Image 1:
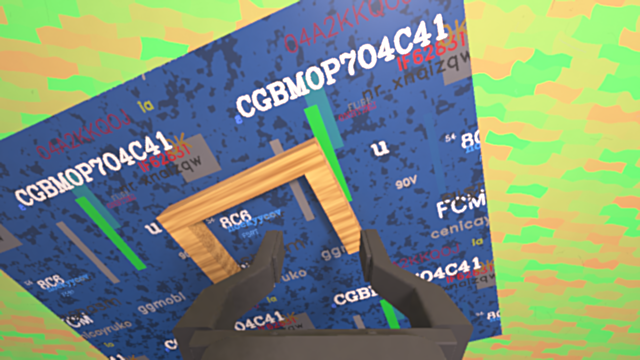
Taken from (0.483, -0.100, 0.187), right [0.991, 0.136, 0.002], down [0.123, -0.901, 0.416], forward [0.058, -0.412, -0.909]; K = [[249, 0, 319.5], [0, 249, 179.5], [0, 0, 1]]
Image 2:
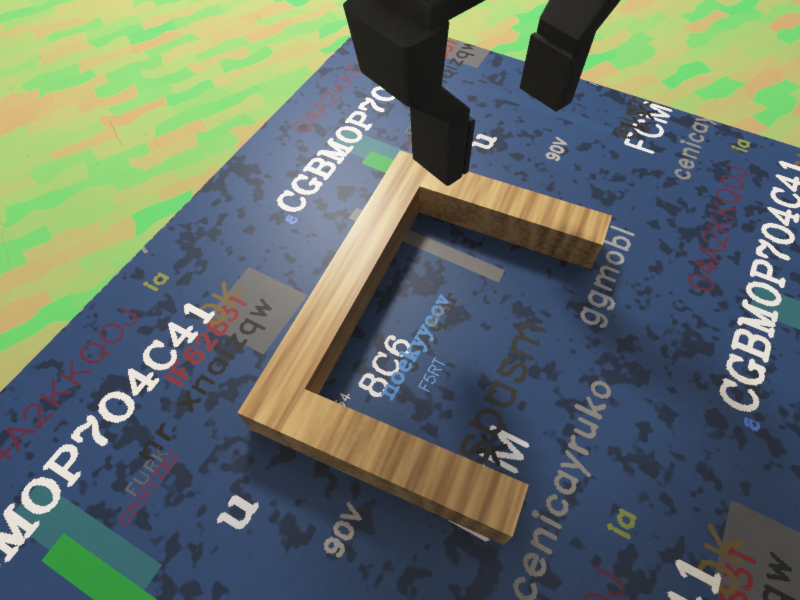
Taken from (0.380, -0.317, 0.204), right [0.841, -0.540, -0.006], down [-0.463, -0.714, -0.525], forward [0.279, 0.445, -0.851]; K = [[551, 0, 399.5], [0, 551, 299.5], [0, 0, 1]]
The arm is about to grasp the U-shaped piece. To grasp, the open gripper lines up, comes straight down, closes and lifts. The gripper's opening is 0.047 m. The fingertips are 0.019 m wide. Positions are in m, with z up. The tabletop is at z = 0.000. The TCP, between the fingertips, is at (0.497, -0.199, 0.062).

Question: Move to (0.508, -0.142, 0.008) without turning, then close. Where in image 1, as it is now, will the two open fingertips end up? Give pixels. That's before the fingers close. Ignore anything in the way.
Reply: (314, 134) and (378, 134)

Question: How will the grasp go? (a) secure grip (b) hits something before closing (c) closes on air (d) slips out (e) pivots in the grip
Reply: b

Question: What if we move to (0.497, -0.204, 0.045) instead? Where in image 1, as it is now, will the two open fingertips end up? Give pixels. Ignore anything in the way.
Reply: (286, 233) and (354, 232)

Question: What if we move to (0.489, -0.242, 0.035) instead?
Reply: (273, 263) and (332, 262)

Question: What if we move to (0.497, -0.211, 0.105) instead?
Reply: (270, 318) and (366, 317)

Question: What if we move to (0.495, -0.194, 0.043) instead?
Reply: (285, 218) and (354, 217)
